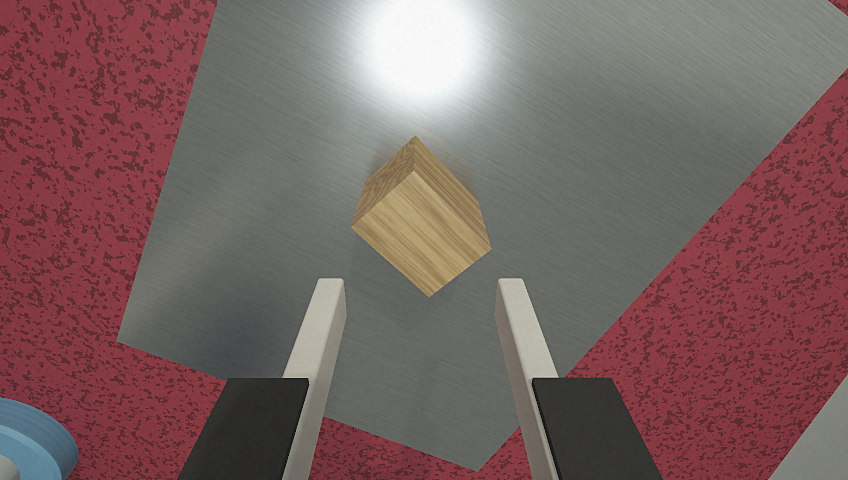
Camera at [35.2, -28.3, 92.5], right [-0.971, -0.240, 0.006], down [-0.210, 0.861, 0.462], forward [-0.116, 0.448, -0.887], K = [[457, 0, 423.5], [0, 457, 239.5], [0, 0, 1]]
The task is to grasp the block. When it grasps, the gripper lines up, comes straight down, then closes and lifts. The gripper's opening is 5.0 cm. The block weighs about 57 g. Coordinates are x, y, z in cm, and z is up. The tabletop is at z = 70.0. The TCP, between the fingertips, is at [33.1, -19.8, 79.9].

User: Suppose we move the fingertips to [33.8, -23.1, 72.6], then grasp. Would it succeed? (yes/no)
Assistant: no

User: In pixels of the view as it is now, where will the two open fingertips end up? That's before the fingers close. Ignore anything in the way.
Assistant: [366, 140] and [479, 140]

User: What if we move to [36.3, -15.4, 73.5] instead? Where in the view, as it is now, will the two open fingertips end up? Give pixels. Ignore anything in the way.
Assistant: [287, 283] and [388, 283]

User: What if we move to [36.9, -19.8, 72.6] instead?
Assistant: [288, 190] and [395, 191]

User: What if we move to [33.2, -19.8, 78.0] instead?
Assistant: [350, 267] and [485, 267]

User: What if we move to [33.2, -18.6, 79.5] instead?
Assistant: [341, 318] and [482, 318]

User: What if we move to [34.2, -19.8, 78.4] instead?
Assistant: [323, 268] and [462, 268]

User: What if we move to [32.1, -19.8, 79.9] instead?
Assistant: [375, 303] and [524, 303]

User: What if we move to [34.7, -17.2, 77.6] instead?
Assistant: [305, 308] and [430, 308]

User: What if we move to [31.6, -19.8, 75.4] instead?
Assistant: [396, 243] and [514, 243]
